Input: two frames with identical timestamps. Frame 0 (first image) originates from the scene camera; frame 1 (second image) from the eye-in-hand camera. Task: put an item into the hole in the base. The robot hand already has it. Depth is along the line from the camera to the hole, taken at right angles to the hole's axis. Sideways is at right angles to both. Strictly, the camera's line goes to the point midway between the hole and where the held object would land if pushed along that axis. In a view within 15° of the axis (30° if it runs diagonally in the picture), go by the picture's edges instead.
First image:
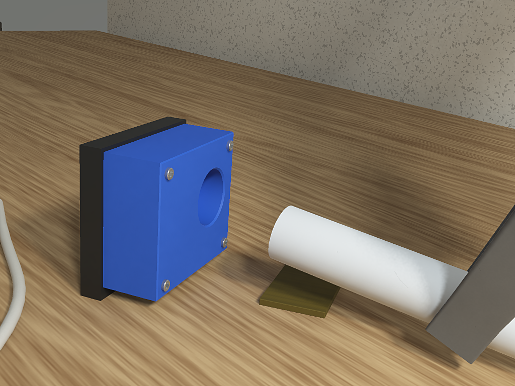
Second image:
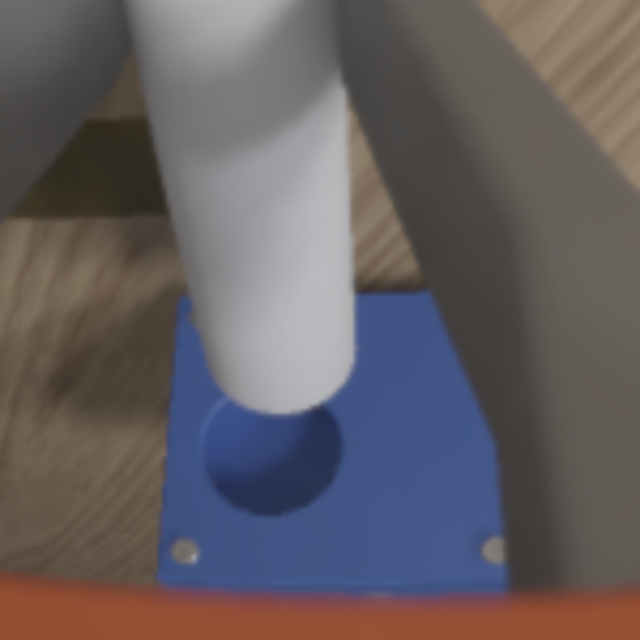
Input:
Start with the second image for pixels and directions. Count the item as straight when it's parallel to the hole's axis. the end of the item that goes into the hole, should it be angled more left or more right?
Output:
right
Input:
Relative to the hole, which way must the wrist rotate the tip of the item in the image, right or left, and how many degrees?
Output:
Right, 8 degrees
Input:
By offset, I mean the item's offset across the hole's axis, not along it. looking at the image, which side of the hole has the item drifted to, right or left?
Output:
right
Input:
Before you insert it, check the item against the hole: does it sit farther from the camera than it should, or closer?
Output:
Farther
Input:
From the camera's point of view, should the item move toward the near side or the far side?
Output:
Toward the near side.
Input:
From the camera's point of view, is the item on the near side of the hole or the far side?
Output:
The far side.
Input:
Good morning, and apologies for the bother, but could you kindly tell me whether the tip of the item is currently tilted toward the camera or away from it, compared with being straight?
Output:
Toward
